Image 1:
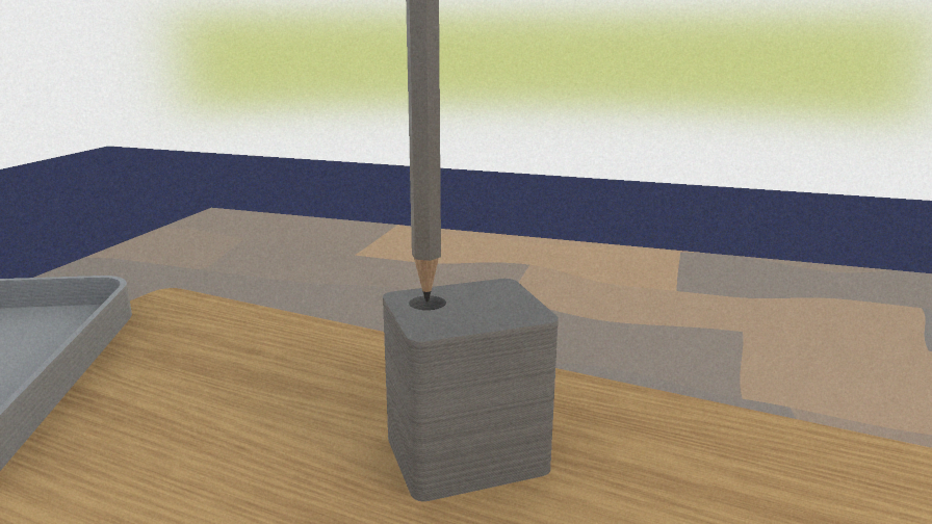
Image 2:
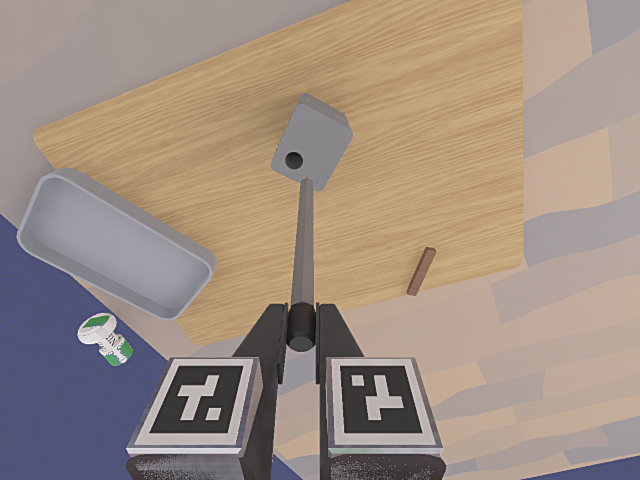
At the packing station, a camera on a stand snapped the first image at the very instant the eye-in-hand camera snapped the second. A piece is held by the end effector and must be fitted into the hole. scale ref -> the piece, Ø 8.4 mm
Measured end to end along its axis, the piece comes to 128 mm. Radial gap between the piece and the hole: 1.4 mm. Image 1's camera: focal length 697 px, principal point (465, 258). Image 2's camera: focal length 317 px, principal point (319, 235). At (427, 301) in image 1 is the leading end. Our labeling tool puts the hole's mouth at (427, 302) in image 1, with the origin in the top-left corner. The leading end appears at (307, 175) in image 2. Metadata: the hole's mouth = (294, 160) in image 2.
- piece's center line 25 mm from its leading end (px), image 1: (425, 215)
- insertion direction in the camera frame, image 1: [0.00, 0.95, 0.33]
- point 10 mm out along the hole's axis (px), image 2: (292, 166)
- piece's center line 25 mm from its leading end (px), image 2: (306, 192)
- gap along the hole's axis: 0.52 cm
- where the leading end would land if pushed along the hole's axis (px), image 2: (307, 172)
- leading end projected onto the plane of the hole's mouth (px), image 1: (427, 318)
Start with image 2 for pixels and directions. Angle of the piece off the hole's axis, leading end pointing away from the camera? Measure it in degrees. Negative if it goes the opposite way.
-1
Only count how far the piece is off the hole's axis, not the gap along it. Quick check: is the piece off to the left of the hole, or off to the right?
It's off to the right.
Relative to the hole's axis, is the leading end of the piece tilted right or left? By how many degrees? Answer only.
1° left
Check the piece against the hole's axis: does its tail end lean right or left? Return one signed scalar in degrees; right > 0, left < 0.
1
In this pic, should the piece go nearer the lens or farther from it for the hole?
Nearer
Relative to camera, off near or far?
Far
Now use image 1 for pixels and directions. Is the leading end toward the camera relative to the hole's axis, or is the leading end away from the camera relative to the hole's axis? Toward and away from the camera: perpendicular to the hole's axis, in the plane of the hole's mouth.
toward
